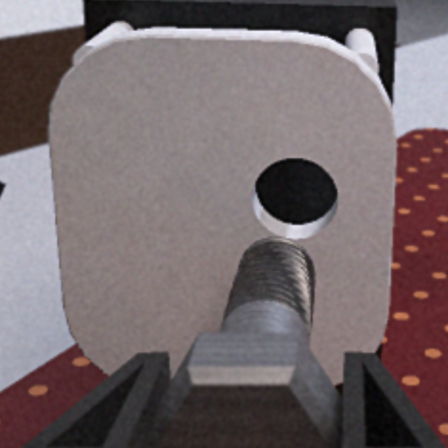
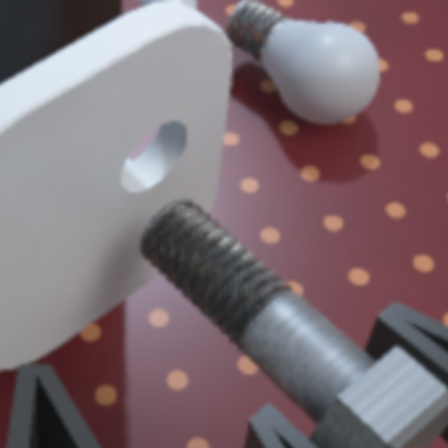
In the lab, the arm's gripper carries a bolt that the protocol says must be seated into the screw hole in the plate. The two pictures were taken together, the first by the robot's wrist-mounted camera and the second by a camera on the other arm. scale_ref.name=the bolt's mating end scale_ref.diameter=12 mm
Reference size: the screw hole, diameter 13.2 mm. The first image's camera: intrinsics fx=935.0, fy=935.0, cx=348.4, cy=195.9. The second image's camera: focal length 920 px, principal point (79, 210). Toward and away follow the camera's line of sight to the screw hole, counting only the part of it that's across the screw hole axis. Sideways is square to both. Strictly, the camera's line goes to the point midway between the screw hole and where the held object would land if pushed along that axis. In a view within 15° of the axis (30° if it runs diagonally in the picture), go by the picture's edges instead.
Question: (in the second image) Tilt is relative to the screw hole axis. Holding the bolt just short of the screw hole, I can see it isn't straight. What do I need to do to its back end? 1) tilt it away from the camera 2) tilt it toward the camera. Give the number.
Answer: 1

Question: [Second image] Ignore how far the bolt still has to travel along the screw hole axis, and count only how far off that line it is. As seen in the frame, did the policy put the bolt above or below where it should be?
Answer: Below

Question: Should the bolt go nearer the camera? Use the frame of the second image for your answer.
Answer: Yes

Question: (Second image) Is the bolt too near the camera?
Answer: No

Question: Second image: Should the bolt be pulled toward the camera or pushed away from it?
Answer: pulled
